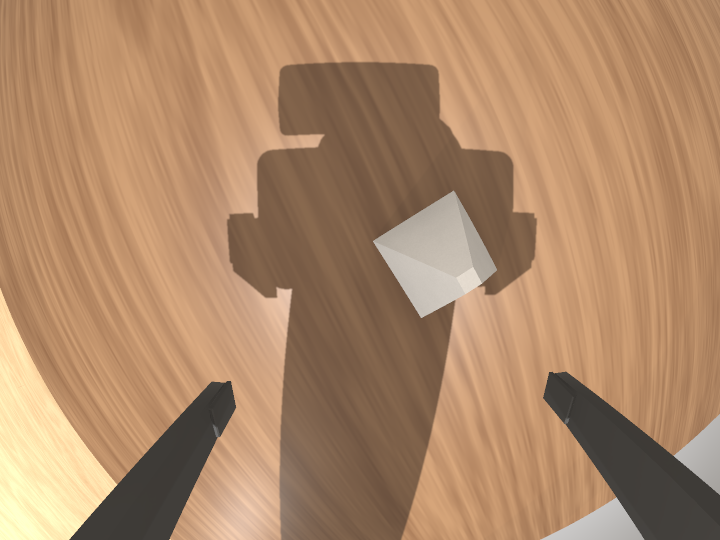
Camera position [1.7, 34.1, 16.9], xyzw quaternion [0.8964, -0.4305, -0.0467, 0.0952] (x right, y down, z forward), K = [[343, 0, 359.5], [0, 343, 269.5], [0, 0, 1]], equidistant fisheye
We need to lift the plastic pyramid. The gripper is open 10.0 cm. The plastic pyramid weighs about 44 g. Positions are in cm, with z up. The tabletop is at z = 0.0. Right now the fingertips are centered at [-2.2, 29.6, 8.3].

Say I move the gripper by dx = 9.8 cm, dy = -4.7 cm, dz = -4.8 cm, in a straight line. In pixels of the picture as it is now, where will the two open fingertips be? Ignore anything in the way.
[500, 229] and [657, 236]

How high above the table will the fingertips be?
3.4 cm

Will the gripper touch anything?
Yes

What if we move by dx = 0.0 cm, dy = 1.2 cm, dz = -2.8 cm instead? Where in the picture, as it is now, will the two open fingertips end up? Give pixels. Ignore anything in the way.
[232, 337] and [494, 334]

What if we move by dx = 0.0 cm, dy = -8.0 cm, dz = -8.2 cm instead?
[400, 392] and [553, 378]

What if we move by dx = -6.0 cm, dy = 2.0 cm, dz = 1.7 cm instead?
[111, 474] and [383, 513]
